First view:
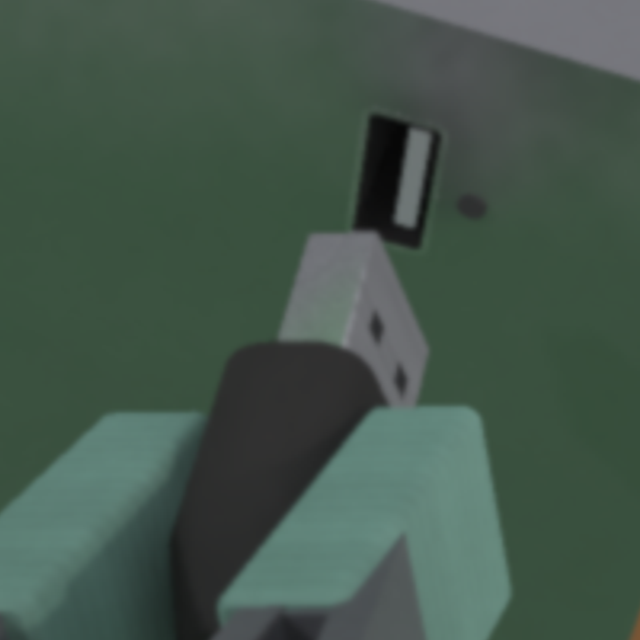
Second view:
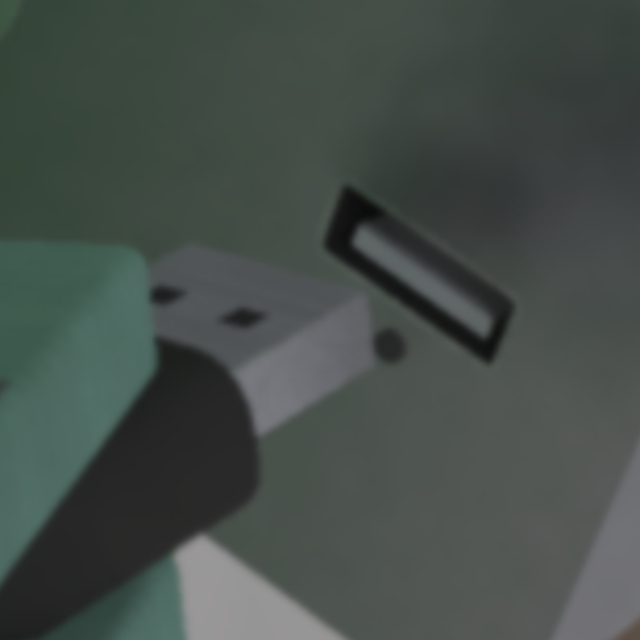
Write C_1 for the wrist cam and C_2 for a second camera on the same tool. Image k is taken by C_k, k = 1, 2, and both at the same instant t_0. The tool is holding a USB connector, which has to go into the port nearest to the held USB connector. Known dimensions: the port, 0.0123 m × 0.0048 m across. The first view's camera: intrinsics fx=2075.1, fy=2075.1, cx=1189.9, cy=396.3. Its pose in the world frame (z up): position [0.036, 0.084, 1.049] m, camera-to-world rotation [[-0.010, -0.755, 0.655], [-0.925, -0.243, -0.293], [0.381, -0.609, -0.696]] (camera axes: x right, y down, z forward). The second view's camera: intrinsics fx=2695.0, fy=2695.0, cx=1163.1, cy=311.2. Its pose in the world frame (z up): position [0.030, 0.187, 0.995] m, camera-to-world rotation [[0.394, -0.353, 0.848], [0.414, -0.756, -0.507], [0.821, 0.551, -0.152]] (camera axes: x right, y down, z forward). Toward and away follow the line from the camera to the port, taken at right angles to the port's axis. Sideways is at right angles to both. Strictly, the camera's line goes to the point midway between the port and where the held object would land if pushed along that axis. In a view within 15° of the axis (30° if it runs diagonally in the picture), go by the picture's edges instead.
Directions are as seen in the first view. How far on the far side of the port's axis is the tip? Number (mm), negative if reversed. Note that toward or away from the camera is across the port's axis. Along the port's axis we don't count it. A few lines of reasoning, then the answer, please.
The first view: tip at (371, 292), port at (396, 183)
The second view: tip at (282, 302), port at (418, 274)
Let g be the gap along the axis, d the offset away from the first view's camera, and s the offset to the right in the first view
s ≈ 1.0 mm
In the first view it looks 7.5 mm out along the axis: 0.73 g + 0.68 d = 7.5
In the second view it looks -2.0 mm across the axis (down is positive): -0.9 d + 0.44 s = -2.0
Solving: g = 7.7 mm, d = 2.7 mm
=> 2.7

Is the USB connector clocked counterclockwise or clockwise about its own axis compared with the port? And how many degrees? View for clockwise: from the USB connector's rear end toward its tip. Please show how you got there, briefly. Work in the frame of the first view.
Across its tip, its midline runs from (337, 294) to (405, 291)
Matched to the port, that would run from (336, 285) to (406, 299)
So it's rolled about 23° counterclockwise
=> 23 degrees counterclockwise

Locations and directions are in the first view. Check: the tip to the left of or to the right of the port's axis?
right

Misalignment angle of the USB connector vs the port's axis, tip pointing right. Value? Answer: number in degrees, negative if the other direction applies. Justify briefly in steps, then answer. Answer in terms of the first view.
Tip at (371, 292)
10 mm back along its center line: (340, 406)
If it were straight, that would be at (329, 403)
The difference has a component of 12.0 px right
At about 16.61 px/mm, that's 12.0 / 16.61 = 0.7 mm
Its rear end leans asin(0.7 / 10) = 4° that way, so its tip points left
=> -4

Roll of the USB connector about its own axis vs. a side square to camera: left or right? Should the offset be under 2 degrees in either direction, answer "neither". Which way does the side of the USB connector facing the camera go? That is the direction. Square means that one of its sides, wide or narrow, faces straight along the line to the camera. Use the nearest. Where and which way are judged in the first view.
left

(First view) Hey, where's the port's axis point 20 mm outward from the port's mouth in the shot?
(311, 400)

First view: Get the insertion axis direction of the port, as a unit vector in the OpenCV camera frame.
[0.01, -0.75, 0.66]

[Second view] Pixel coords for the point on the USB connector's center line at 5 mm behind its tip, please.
(217, 340)

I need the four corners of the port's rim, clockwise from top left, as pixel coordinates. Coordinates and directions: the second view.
(344, 180), (517, 302), (491, 367), (321, 247)

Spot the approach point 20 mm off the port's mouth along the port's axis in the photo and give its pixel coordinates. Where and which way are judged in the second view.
(164, 405)

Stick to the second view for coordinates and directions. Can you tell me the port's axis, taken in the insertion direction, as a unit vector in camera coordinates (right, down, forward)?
[0.38, -0.34, 0.86]

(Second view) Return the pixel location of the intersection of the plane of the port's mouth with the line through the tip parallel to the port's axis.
(375, 256)

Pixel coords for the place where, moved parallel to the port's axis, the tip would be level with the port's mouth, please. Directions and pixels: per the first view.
(401, 213)

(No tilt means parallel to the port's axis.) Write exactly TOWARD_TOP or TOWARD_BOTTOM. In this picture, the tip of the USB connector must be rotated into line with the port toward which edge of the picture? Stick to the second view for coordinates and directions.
TOWARD_BOTTOM
